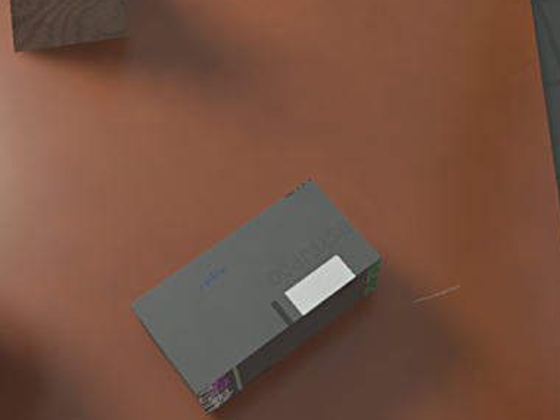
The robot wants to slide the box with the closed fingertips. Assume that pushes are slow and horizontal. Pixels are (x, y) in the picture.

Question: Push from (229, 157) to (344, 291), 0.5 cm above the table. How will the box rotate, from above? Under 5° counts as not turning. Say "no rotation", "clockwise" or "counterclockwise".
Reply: clockwise
